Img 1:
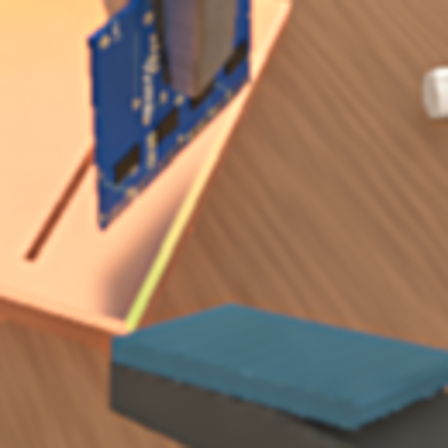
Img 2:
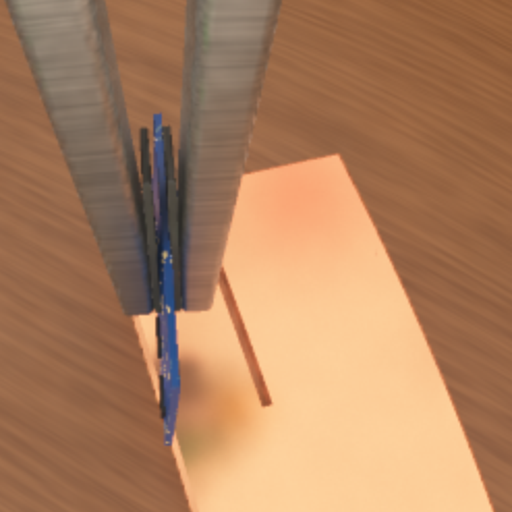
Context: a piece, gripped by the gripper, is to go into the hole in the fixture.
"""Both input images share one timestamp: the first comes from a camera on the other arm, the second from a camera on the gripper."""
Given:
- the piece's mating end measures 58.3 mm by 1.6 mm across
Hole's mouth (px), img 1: (85, 165)
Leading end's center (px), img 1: (180, 151)
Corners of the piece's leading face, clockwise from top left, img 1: (243, 83), (249, 85), (106, 231), (100, 228)
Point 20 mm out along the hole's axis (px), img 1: (82, 95)
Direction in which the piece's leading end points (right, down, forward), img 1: [0.06, 0.84, 0.55]
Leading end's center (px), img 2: (161, 329)
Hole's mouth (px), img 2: (230, 301)
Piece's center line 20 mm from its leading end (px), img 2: (163, 295)
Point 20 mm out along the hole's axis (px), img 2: (236, 264)
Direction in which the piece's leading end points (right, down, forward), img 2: [-0.02, 0.31, 0.95]
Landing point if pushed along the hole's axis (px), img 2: (162, 338)
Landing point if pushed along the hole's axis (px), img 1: (179, 172)
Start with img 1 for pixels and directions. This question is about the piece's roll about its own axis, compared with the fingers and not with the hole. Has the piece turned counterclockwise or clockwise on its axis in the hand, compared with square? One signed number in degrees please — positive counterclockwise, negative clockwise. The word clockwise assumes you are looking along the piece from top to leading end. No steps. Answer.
0
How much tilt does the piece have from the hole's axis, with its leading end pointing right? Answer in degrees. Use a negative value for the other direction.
1
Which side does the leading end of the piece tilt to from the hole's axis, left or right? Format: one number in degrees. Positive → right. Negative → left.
1
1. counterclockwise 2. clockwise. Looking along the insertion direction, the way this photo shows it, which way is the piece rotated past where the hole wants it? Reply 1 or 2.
2
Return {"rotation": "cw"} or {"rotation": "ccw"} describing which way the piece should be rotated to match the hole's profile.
{"rotation": "ccw"}
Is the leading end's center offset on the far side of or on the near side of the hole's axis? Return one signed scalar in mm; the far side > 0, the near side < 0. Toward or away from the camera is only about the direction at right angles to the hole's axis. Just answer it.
-2.6
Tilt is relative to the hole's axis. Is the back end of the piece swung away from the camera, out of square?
Yes
